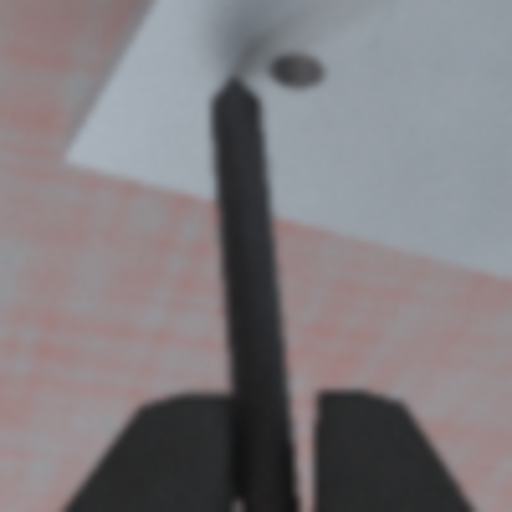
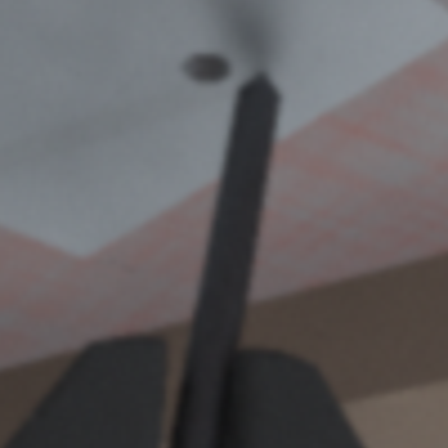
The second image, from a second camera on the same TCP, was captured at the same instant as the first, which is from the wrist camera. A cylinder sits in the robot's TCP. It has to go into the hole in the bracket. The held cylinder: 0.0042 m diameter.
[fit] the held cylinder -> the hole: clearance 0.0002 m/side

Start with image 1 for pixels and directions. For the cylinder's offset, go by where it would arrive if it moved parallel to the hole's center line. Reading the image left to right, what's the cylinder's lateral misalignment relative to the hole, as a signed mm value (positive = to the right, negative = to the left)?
-5.0 mm

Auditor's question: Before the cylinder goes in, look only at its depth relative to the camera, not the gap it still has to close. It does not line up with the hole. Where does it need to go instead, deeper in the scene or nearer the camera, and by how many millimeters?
Nearer the camera, 1.4 mm

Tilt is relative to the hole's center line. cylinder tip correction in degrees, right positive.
7.1

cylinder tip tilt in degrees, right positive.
-7.1

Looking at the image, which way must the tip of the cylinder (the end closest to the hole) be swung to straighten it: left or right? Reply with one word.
right
